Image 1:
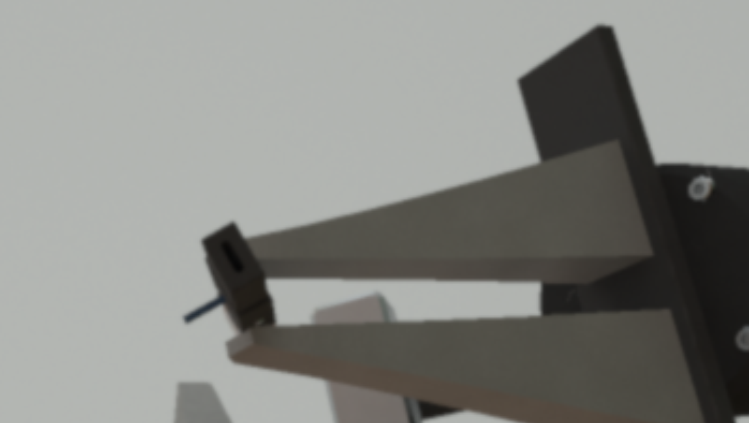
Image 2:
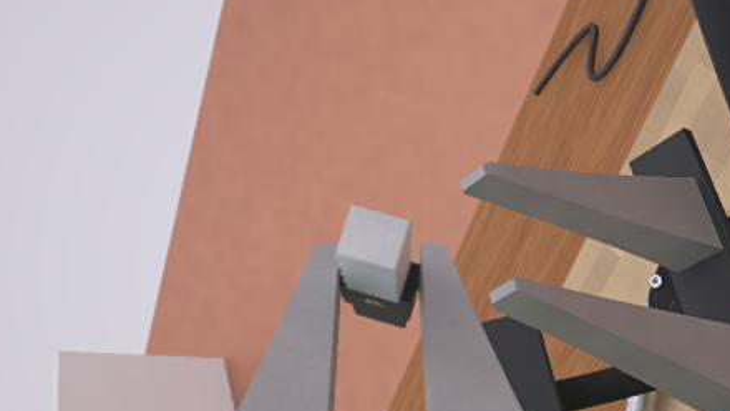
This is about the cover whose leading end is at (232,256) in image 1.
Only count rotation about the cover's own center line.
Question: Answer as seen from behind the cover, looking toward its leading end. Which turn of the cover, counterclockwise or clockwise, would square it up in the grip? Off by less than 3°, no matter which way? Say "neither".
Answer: counterclockwise
